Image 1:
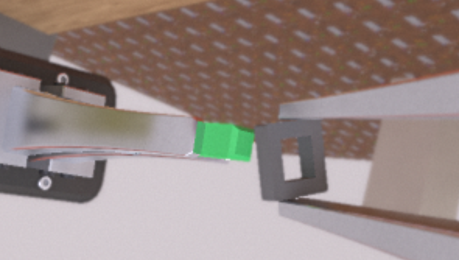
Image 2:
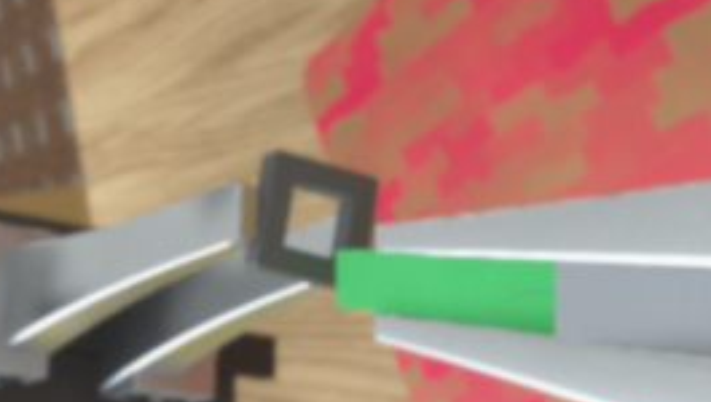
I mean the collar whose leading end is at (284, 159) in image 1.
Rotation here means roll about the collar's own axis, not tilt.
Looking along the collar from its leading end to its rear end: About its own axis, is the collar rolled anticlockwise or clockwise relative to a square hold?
clockwise
